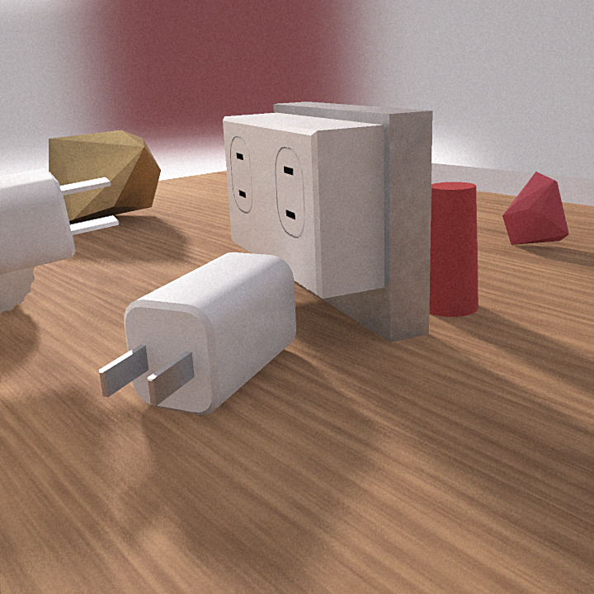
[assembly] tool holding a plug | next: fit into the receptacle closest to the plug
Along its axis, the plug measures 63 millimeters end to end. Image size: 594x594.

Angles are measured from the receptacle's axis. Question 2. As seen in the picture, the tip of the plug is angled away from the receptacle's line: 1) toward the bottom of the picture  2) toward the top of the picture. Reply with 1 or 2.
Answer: 2
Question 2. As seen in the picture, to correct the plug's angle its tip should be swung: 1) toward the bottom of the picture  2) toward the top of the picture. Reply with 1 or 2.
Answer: 1
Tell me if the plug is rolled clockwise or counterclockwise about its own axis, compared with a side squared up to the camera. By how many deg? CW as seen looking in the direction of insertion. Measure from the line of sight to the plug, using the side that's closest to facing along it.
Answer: 14.3° clockwise
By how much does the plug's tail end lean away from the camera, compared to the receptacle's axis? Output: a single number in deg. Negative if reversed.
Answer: -1.7
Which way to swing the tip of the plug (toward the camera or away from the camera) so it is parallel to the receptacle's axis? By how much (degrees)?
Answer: 1.7° toward
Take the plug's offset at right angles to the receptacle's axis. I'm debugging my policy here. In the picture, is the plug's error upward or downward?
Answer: Downward
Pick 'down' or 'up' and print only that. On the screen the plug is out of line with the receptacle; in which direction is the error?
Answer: down
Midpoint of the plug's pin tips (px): x=112, y=200
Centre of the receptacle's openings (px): x=241, y=175
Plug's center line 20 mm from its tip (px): x=48, y=214
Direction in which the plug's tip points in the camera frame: [0.89, -0.26, 0.38]
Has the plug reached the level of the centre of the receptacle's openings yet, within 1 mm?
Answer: No
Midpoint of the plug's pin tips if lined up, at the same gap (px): x=111, y=189
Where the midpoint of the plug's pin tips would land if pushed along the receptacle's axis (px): x=242, y=186
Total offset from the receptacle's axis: 3.7 mm
